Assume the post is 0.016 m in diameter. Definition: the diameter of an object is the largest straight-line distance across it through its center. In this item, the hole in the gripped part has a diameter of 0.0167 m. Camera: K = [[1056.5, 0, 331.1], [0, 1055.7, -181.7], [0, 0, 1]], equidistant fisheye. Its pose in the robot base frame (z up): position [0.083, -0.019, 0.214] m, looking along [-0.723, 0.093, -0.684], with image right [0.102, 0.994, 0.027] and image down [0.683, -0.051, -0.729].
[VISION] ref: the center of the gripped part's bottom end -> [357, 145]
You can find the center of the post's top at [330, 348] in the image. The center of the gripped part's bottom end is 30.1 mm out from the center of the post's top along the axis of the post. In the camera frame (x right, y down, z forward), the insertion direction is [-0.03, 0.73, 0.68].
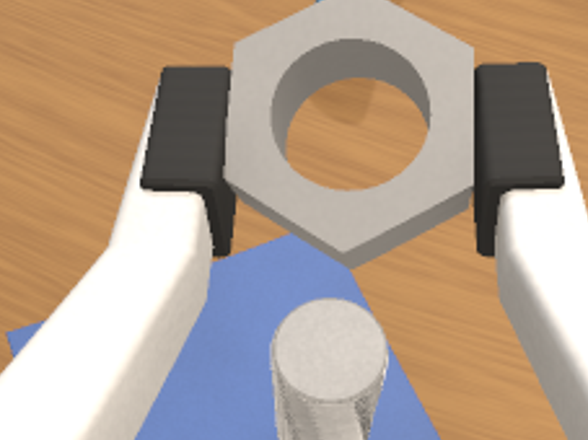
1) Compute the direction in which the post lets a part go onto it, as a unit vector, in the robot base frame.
[0.00, 0.00, -1.00]
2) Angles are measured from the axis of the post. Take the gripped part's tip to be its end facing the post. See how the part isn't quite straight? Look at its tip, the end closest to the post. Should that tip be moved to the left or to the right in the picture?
Left
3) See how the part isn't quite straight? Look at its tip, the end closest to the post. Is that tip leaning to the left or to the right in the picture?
Right
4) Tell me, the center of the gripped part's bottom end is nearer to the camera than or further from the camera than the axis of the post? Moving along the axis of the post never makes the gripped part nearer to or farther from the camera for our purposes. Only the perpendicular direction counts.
further
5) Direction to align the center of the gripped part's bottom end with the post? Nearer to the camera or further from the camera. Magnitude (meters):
nearer, 0.0153 m
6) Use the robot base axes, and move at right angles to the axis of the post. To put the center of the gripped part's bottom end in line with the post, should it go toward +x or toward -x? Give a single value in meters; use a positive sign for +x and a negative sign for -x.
0.0148
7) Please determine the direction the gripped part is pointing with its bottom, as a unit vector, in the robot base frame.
[-0.24, 0.13, -0.96]
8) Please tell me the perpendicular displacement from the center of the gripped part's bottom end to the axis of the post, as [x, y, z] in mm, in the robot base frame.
[14.8, -3.9, 0.0]
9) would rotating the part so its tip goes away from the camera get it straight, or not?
no
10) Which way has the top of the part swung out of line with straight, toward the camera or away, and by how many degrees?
Toward the camera, 15°
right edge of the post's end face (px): [384, 353]
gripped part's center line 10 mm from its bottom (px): [352, 122]
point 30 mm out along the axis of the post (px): [337, 265]
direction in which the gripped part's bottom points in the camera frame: [0.08, 0.53, 0.84]
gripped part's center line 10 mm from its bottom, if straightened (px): [362, 100]
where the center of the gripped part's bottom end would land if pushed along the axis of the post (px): [347, 247]
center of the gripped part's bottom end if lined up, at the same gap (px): [337, 264]
